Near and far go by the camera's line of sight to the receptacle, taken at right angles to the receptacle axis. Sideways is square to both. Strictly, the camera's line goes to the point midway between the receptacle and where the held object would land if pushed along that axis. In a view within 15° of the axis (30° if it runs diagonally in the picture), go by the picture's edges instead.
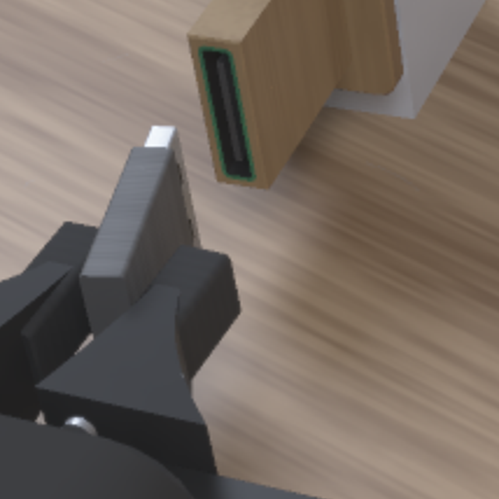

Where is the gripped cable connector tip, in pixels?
(177, 189)
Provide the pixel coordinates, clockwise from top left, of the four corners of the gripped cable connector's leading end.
(151, 125), (177, 125), (202, 250), (177, 250)
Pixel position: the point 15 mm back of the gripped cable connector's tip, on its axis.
(155, 246)
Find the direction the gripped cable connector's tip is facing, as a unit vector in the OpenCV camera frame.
[0.04, -0.64, 0.76]
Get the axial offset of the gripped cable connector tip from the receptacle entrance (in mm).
19.8
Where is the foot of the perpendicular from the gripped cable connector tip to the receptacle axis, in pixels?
(178, 185)
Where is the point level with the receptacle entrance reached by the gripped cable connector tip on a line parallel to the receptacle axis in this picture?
(226, 119)
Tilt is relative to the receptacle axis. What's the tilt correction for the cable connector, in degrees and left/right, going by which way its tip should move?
9° right
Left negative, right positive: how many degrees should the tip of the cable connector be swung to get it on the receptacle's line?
9°
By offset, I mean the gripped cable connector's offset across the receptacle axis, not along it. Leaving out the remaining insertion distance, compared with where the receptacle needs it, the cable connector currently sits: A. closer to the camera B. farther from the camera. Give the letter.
B
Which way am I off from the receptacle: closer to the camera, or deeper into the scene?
Deeper into the scene.
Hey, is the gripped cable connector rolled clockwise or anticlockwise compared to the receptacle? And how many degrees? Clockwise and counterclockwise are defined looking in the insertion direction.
0°
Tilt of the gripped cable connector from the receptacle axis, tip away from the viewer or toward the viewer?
away
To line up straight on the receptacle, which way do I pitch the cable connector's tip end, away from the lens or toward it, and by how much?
Toward the lens, 7°
